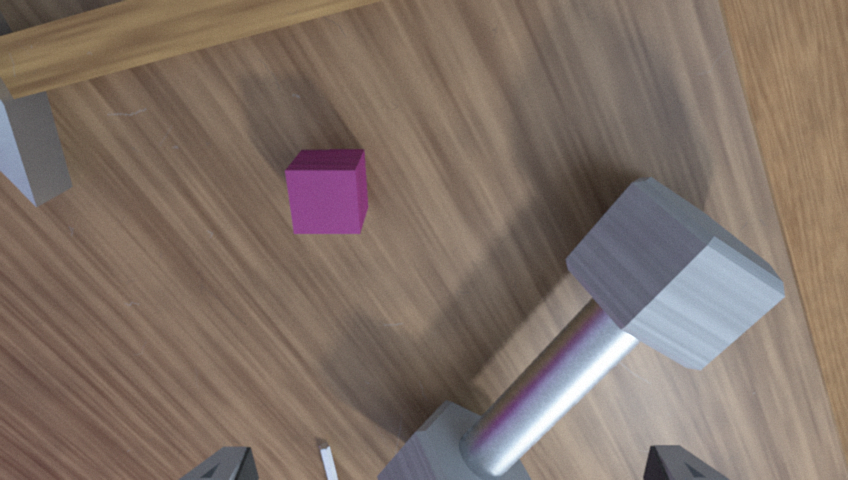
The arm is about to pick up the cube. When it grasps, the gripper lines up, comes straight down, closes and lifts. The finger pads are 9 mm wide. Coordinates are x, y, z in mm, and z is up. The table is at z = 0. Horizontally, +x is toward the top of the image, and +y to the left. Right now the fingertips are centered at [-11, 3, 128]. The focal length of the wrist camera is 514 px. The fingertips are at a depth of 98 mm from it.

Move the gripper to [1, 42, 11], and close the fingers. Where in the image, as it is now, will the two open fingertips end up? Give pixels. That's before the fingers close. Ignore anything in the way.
[245, 182] and [437, 177]

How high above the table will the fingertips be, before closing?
11 mm

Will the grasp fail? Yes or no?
No

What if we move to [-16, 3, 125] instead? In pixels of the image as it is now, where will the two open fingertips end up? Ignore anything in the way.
[263, 467] and [636, 467]

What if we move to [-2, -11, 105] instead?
[341, 347] and [678, 344]

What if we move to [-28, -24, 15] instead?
[417, 254] and [604, 251]
